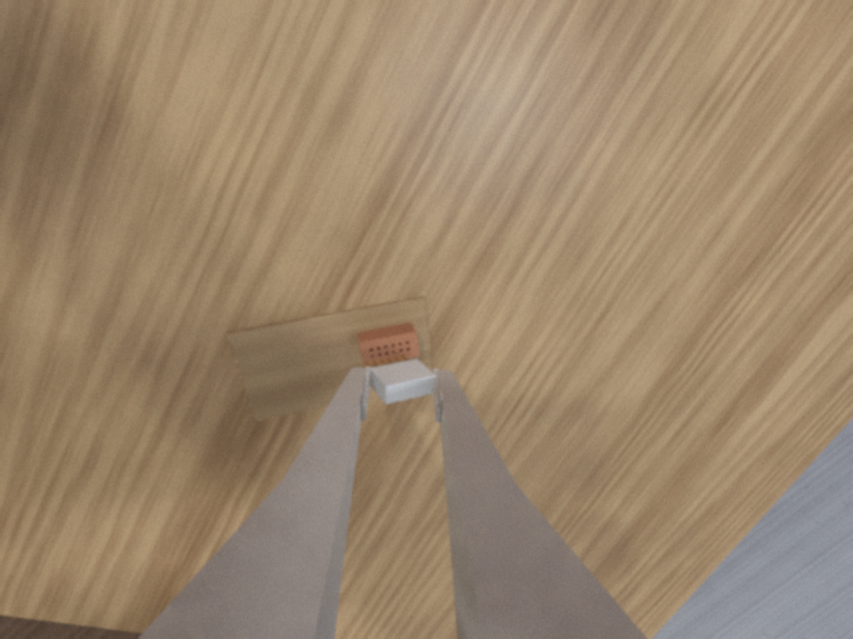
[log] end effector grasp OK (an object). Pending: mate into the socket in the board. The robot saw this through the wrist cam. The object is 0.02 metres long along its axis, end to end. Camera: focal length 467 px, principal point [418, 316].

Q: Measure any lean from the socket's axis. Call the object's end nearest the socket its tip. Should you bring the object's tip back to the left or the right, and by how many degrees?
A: The right, 15°

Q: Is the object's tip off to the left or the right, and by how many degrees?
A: The left, 15°

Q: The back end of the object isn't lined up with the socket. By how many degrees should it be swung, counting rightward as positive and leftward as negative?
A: -15°

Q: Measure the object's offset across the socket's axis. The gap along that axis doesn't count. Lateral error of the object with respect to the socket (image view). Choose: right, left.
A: Left

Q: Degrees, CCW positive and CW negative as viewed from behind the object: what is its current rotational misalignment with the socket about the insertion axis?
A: -9°
